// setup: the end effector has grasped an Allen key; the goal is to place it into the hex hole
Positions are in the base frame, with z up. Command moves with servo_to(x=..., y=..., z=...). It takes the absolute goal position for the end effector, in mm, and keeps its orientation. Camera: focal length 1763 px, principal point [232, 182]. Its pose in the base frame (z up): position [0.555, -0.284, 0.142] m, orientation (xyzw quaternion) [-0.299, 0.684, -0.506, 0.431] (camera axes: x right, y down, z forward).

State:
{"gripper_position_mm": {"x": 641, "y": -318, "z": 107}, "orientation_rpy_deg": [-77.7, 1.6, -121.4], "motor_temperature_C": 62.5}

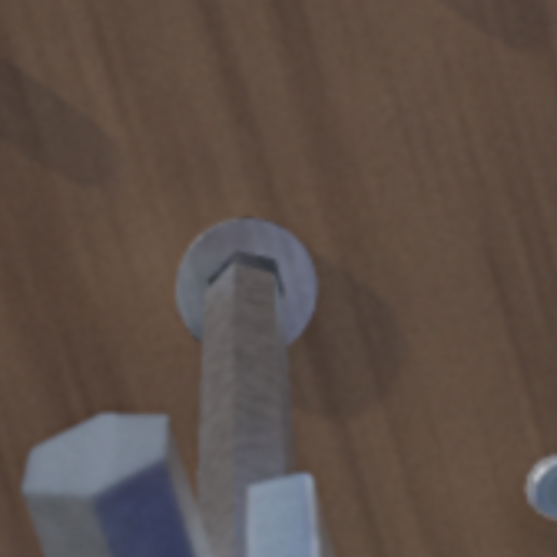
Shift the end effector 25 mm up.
servo_to(x=641, y=-318, z=132)
